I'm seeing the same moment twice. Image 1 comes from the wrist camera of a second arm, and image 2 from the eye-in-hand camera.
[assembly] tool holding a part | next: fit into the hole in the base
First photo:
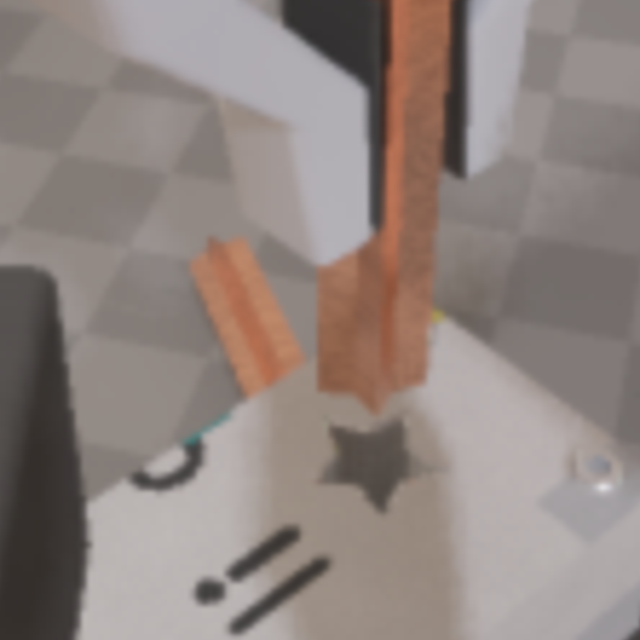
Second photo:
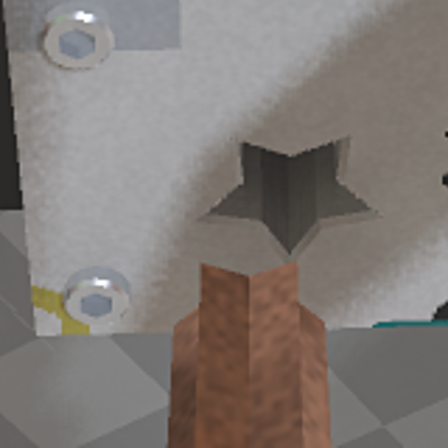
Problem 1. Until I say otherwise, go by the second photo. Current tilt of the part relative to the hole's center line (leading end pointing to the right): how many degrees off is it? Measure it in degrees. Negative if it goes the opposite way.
0
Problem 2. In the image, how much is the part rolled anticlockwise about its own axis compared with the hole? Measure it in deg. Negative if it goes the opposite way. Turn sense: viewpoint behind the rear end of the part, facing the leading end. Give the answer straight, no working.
0
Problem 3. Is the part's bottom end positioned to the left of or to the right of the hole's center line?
Left
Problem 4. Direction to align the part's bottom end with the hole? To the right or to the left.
Right
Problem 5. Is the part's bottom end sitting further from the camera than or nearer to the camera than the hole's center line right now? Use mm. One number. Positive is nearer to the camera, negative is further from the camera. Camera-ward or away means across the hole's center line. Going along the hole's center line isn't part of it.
-4
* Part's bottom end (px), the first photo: [370, 375]
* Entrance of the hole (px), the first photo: [374, 458]
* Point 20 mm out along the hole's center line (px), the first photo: [378, 325]
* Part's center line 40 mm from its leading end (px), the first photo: [379, 77]
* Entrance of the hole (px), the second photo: [290, 196]
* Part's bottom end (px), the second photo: [249, 307]
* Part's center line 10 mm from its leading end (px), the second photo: [249, 419]
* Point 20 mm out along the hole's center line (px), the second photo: [296, 412]
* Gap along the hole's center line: 7 mm
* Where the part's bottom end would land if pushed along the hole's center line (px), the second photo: [249, 236]
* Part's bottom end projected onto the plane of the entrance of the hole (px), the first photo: [368, 420]
